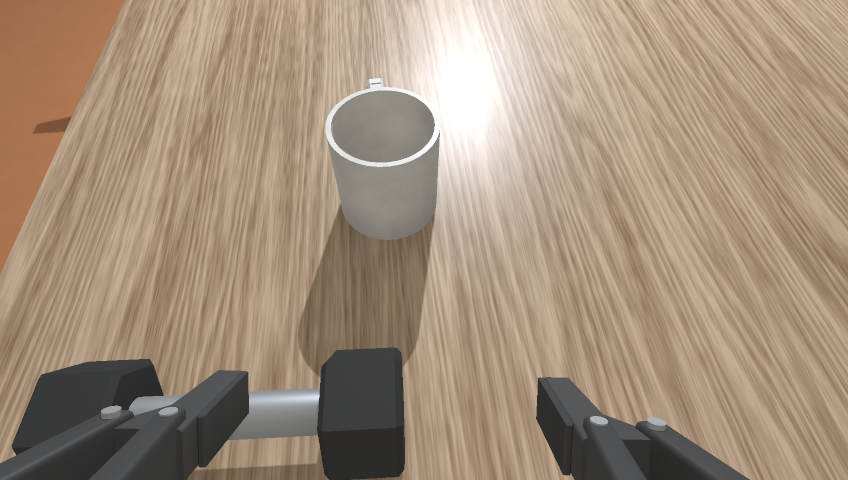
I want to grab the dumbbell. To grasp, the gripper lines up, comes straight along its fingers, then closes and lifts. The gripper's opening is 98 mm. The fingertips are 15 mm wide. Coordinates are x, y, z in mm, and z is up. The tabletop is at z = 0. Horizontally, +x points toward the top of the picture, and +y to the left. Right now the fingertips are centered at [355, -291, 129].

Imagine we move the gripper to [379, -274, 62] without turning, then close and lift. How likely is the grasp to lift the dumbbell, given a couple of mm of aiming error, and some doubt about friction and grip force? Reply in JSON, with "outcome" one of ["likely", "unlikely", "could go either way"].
{"outcome": "unlikely"}
